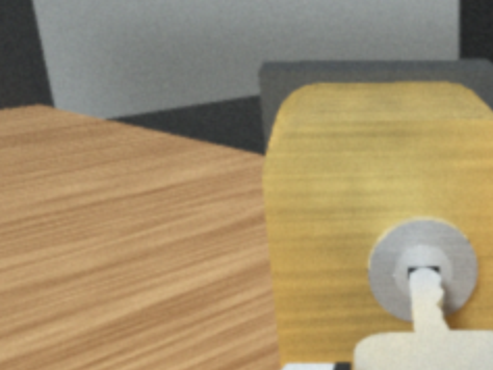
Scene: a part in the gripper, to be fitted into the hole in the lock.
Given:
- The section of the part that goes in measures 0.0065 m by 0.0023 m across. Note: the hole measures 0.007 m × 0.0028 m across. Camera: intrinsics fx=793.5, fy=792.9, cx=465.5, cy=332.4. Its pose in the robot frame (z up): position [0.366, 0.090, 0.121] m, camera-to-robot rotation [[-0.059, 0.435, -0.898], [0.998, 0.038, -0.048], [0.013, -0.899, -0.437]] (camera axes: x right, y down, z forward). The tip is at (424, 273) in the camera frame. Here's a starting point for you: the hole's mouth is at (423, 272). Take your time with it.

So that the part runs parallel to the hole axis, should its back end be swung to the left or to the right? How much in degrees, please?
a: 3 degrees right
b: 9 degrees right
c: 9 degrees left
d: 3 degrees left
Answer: a
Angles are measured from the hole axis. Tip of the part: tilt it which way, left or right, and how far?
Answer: 3° to the left
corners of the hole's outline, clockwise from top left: (407, 267), (439, 265), (439, 278), (407, 279)
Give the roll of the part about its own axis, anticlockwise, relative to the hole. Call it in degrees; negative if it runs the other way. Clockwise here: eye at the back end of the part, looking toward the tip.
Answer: 0
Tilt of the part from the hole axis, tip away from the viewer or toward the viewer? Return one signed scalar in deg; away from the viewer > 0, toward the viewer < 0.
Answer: 0
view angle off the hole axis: 22 degrees
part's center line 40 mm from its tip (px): (437, 364)
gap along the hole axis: 0.2 mm
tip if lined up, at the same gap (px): (423, 273)
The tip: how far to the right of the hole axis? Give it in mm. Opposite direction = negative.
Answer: 0.1
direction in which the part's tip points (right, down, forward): [-0.10, -0.45, 0.89]
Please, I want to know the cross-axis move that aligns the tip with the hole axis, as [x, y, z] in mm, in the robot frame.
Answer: [0.0, -0.1, 0.0]
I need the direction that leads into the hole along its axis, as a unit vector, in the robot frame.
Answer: [-0.98, -0.22, 0.00]
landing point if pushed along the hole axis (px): (424, 272)
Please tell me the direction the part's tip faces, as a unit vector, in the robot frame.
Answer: [-0.99, -0.16, 0.02]
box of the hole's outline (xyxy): [407, 265, 439, 279]
